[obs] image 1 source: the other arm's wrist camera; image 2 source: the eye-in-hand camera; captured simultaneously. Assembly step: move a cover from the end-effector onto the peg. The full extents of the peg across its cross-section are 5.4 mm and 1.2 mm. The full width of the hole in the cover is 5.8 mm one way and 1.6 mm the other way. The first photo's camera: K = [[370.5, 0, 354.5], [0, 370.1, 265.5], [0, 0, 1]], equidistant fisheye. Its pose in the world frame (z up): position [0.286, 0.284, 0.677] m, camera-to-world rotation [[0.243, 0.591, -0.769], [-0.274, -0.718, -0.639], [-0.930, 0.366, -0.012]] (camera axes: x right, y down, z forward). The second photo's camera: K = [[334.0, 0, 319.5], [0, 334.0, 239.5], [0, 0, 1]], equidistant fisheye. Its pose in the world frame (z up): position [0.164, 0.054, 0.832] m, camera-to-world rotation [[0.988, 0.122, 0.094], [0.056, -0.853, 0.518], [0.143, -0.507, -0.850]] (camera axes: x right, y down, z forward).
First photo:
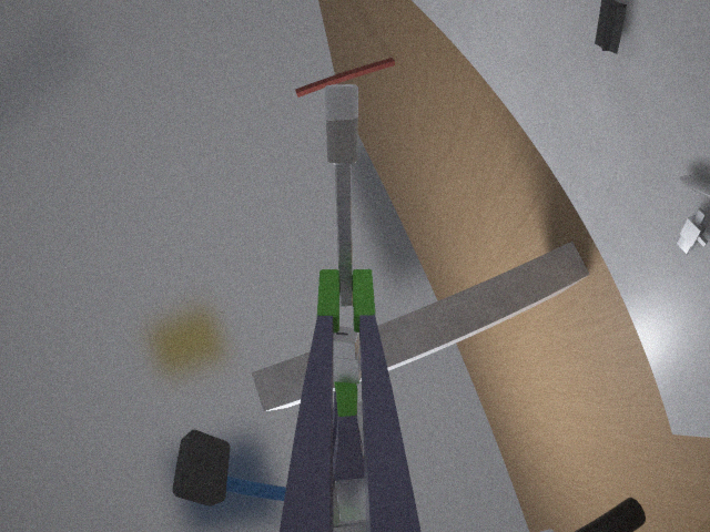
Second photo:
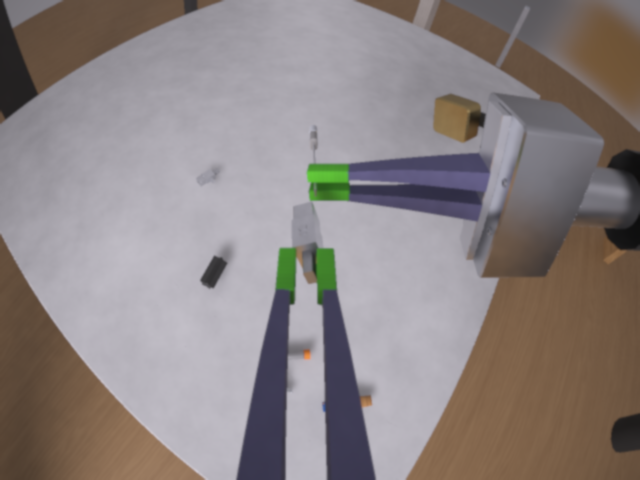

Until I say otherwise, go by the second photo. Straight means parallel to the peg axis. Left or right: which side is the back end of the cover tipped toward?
Right
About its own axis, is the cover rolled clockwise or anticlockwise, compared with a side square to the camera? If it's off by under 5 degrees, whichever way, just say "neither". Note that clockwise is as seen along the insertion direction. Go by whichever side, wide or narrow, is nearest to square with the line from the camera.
anticlockwise
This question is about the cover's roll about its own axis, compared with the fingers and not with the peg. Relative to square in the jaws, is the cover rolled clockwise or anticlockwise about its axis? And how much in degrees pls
anticlockwise, 17 degrees
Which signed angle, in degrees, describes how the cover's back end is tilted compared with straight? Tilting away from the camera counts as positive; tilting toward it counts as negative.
+2°
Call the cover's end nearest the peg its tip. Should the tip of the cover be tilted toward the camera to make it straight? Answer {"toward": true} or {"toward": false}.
{"toward": false}
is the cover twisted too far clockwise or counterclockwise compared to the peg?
counterclockwise
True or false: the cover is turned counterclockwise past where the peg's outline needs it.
True
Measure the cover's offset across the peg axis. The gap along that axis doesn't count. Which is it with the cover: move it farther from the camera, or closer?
Move it farther from the camera, 2 mm.
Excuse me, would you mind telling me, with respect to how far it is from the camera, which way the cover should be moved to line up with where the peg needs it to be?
Farther from the camera
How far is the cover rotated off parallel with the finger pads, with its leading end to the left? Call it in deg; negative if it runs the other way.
3
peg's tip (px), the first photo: (346, 305)
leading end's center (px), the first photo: (342, 333)
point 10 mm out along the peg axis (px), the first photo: (347, 322)
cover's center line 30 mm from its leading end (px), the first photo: (346, 375)
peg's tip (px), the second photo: (315, 193)
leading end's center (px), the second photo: (306, 213)
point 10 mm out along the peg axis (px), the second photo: (315, 203)
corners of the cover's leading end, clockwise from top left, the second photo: (292, 206), (312, 200), (319, 221), (301, 226)
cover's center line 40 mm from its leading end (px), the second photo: (310, 273)
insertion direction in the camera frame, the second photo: [-0.03, -0.68, 0.73]
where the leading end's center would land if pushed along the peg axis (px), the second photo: (306, 190)
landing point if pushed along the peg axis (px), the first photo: (340, 298)
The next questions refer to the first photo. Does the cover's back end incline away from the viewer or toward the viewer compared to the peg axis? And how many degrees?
toward, 2 degrees
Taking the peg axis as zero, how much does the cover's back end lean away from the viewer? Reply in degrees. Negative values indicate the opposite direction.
-2
